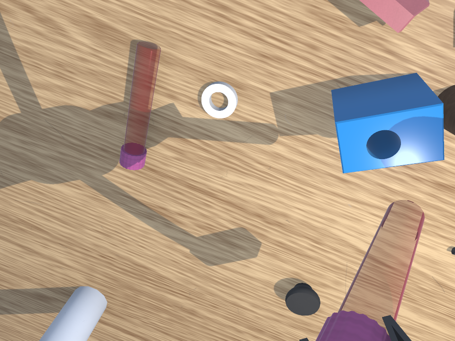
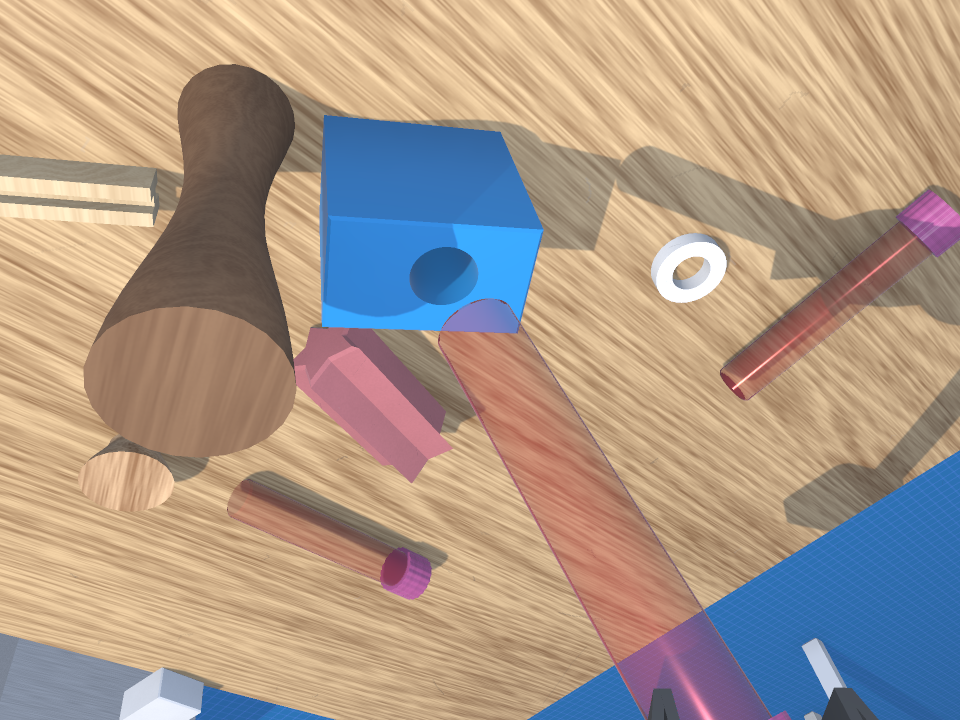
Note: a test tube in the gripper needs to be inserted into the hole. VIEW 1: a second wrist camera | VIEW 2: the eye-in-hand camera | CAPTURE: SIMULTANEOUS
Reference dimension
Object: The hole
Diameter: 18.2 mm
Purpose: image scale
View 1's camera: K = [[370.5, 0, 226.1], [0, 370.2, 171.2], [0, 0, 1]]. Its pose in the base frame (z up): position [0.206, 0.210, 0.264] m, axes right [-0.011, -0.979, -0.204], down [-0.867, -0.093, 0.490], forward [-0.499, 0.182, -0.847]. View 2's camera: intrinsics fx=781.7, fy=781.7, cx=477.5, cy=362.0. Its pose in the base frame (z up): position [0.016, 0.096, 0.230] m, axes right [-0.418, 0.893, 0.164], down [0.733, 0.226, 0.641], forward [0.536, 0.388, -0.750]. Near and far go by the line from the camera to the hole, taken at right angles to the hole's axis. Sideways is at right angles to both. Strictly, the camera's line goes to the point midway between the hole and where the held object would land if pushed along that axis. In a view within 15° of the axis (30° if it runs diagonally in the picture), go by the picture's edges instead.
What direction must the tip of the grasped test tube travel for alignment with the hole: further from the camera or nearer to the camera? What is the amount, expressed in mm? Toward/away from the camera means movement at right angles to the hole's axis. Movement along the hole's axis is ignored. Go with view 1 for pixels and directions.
Nearer, 17.4 mm

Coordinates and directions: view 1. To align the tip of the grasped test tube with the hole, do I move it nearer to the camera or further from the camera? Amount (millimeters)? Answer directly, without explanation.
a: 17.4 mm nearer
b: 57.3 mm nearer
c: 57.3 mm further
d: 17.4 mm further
a

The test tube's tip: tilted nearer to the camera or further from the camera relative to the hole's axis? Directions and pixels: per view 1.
Further

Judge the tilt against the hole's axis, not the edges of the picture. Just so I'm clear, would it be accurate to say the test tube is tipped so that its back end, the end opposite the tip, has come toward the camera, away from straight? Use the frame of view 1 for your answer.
Yes

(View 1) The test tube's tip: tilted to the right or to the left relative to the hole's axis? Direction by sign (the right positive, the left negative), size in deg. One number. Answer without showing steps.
+16

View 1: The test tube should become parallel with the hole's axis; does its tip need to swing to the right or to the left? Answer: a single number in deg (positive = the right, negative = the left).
-16
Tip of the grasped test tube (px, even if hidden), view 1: (405, 214)
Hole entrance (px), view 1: (383, 144)
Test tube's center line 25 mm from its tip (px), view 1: (395, 240)
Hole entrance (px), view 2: (444, 276)
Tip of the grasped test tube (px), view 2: (473, 324)
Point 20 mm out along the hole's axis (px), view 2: (454, 322)
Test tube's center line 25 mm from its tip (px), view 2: (529, 419)
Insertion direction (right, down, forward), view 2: [-0.16, -0.64, 0.75]
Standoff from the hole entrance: 43.7 mm
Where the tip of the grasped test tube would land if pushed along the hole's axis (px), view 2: (445, 217)
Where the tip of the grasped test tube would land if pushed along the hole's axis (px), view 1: (390, 170)

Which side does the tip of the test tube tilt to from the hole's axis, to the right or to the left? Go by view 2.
Left
